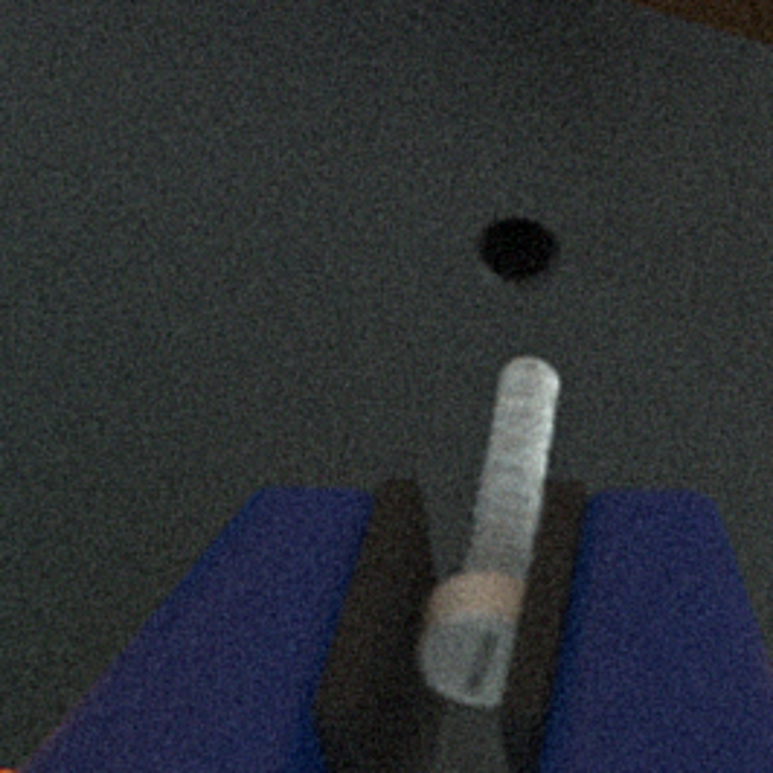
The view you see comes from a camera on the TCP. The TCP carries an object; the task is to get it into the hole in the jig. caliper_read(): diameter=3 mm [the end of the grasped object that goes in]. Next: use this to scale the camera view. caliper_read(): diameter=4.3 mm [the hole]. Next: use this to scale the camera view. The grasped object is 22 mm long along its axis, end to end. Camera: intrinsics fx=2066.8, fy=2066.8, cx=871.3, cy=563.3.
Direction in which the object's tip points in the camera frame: [-0.03, -0.65, 0.76]
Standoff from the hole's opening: 15.1 mm
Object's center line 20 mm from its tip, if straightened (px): [519, 637]
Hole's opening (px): [516, 254]
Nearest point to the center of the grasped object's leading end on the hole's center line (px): [509, 406]
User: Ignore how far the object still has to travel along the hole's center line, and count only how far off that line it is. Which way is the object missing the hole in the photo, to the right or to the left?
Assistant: It's missing it to the right.
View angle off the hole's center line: 32°
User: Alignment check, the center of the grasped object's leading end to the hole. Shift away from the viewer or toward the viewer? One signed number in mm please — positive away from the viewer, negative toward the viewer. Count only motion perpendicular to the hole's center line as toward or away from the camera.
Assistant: +1.8
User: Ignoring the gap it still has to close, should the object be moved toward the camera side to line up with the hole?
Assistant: No
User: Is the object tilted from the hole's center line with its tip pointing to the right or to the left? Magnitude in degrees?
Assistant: Right, 4°
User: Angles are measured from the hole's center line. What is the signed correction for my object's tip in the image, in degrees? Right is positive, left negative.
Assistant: -4°
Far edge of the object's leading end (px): [528, 403]
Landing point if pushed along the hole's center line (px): [535, 228]
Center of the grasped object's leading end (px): [529, 379]
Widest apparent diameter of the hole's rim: 74 px
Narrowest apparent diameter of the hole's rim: 62 px
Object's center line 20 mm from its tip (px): [485, 638]
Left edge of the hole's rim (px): [479, 251]
